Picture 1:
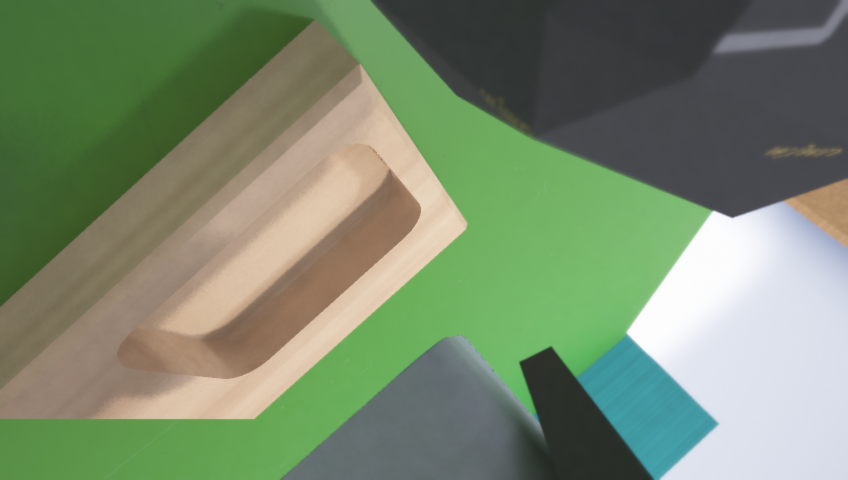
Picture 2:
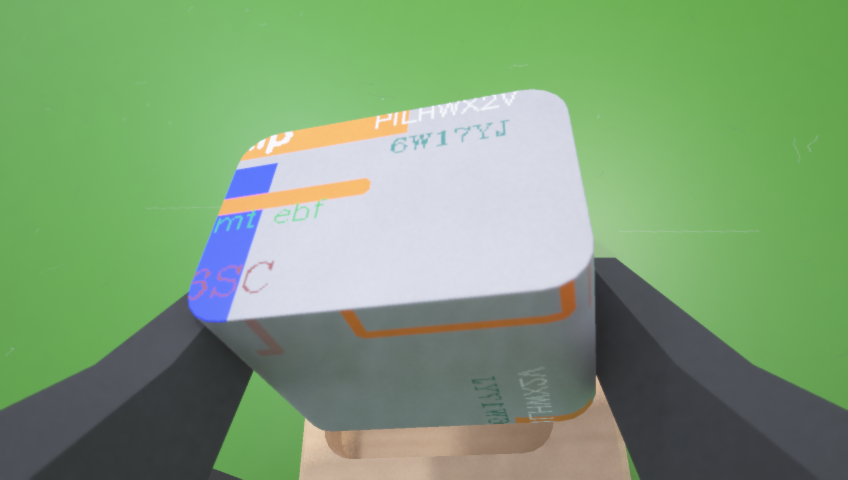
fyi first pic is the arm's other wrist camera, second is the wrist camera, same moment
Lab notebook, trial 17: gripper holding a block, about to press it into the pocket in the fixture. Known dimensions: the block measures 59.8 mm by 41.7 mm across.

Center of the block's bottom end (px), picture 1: (335, 442)
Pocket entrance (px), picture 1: (290, 277)
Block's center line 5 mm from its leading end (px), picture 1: (351, 464)
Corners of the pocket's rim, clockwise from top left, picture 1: (95, 365), (356, 128), (429, 215), (244, 381)
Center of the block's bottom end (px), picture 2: (443, 331)
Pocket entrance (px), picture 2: (432, 370)
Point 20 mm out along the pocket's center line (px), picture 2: (413, 350)
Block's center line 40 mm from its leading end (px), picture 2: (389, 208)
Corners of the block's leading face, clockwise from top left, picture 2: (331, 269), (572, 241), (602, 419), (298, 433)
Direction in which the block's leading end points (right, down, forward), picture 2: [0.25, 0.63, 0.74]
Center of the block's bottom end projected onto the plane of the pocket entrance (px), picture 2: (471, 369)
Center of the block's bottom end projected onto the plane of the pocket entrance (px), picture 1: (252, 310)
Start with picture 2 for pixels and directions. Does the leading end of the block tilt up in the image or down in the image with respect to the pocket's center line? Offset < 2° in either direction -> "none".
Down
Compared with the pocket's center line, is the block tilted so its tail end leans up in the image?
Yes
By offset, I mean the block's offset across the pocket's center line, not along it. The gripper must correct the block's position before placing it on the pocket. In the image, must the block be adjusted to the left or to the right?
To the left
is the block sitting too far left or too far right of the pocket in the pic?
too far right
